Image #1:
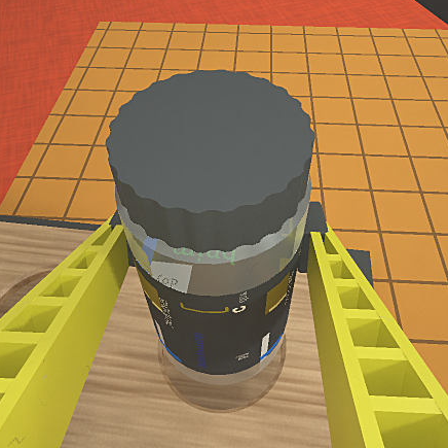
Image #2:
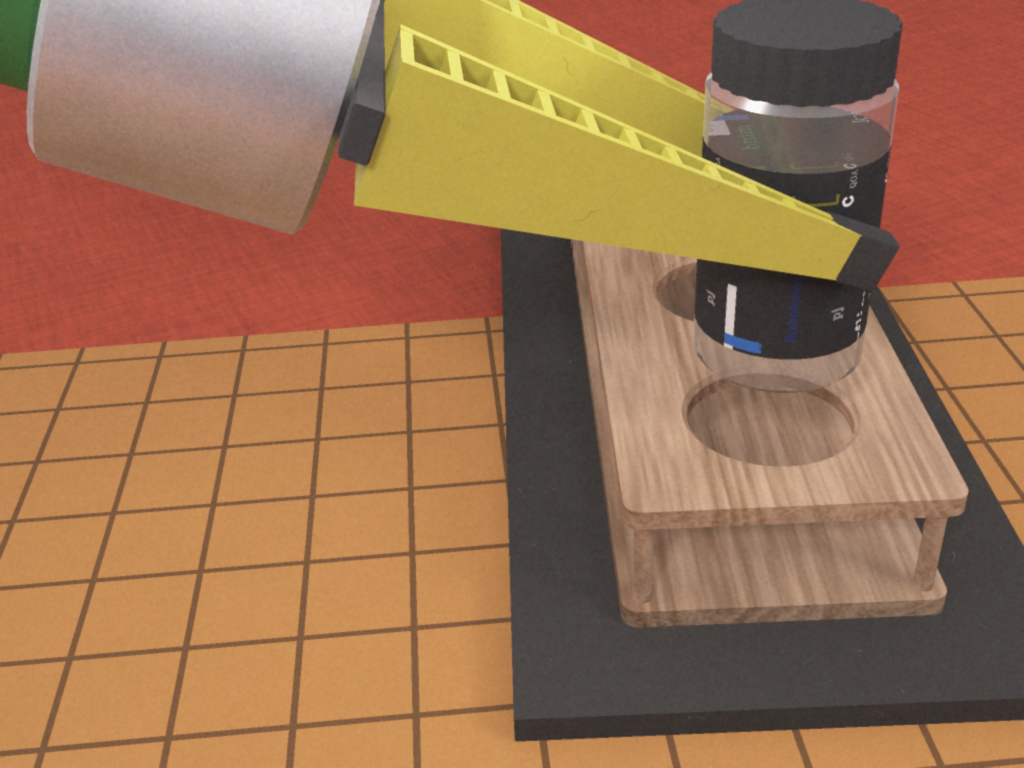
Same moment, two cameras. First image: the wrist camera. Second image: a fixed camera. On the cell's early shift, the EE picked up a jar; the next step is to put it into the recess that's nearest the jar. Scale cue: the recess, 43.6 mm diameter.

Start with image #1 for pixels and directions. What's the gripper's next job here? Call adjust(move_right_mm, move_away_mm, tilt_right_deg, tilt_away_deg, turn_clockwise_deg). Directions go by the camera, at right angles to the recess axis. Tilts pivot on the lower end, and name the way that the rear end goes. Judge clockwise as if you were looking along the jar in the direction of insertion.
adjust(-0.4, 0.2, 0, 0, 0)
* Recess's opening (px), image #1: (222, 341)
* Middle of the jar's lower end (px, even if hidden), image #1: (221, 318)
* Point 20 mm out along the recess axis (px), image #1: (220, 316)
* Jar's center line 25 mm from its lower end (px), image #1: (219, 280)
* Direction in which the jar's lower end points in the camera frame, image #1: [0.00, 0.70, 0.71]
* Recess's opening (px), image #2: (770, 413)
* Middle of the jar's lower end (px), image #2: (776, 351)
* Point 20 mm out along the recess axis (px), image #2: (776, 348)
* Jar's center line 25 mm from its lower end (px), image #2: (784, 264)
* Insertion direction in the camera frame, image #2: [0.04, 0.83, 0.55]
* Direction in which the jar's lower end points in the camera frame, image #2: [0.04, 0.83, 0.55]
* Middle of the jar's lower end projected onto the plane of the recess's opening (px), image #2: (770, 414)
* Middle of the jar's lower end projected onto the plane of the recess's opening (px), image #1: (223, 341)
